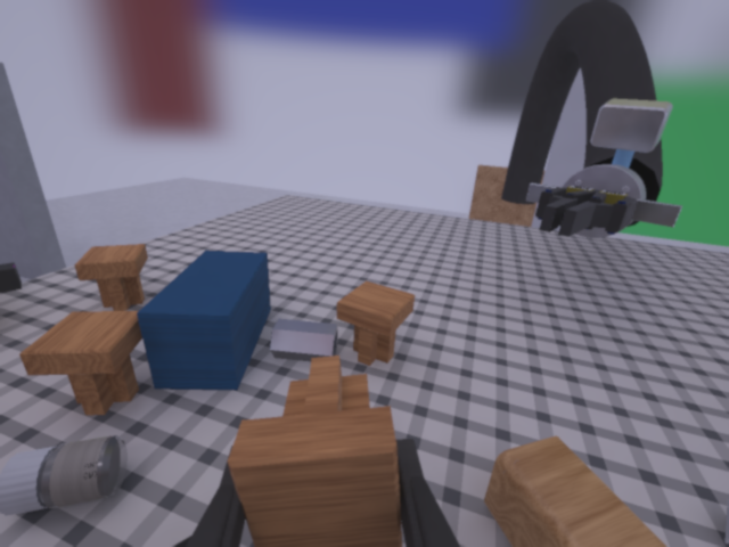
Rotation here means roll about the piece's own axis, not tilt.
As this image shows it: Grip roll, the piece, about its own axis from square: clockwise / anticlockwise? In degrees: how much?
8° anticlockwise
